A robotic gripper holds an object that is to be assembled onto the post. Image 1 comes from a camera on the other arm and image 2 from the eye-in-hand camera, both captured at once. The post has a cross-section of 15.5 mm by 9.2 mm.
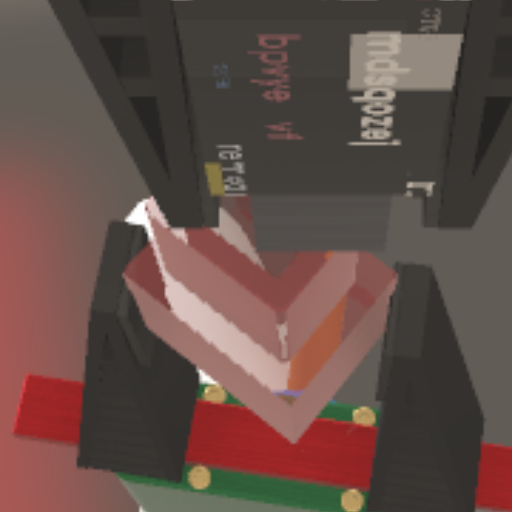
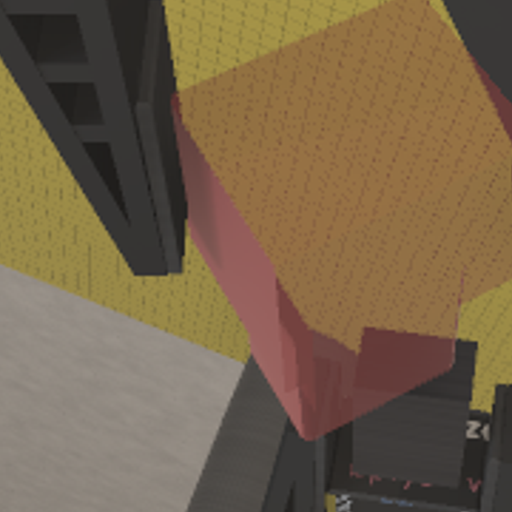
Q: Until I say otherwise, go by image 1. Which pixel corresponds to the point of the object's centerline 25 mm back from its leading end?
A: (259, 273)
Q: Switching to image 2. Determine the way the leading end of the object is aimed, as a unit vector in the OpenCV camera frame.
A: [0.00, 0.57, 0.82]
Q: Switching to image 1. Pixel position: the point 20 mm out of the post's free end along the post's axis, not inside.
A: (320, 266)
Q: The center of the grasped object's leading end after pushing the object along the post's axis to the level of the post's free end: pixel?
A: (251, 207)
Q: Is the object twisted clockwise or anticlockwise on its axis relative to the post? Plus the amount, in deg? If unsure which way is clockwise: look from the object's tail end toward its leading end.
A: Anticlockwise, 38°
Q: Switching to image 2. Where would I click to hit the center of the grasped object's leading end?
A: (351, 357)
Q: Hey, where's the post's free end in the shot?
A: (416, 364)
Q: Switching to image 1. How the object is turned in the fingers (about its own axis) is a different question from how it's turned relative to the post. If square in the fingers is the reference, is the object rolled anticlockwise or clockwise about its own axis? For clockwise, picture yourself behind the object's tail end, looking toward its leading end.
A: Anticlockwise
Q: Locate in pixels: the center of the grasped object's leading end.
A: (251, 211)
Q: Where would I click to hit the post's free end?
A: (320, 215)
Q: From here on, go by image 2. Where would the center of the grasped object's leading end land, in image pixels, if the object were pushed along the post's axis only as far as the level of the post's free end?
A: (351, 362)
